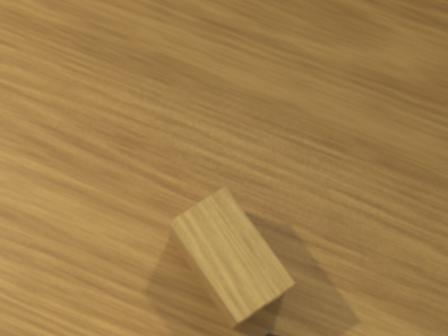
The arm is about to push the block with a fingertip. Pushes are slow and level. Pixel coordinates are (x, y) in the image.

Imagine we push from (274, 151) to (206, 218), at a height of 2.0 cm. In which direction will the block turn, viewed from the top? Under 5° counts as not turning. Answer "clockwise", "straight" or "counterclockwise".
counterclockwise
